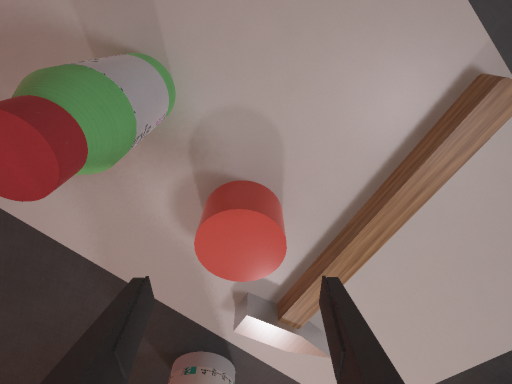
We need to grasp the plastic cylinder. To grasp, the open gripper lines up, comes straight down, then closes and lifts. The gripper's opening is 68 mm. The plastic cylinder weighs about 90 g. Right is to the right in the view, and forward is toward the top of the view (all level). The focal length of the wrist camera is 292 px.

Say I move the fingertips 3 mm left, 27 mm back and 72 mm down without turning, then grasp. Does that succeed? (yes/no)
yes

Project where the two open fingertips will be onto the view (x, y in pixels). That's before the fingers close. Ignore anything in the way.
[189, 234] and [291, 234]
